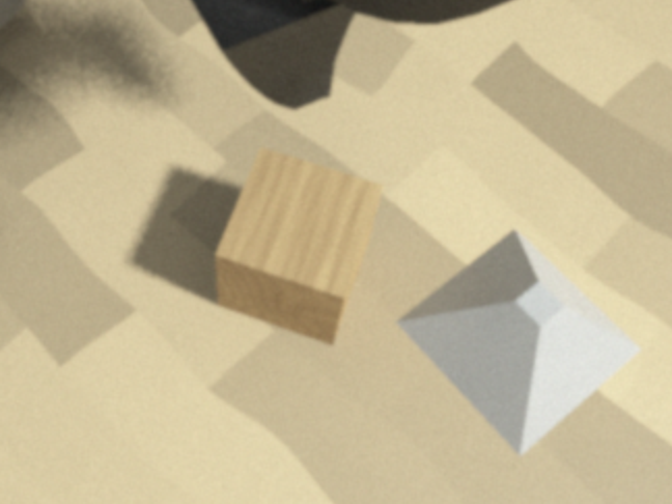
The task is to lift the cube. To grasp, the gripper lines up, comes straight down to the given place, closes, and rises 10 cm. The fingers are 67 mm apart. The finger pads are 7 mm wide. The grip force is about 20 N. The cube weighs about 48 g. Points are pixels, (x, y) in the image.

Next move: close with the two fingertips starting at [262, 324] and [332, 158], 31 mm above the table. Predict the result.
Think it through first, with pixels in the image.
Way in: clear.
The fingers overlap it by 12 mm from their tips.
Width at the pads: 42 mm
Once gripped, the pads press on it head-on.
Weight: about 48 g
Center of mass: [297, 247], 0 mm horizontally from the middle of where it's gripped
The pads can hold that.
Answer: It's held firmly, and lifts cleanly.
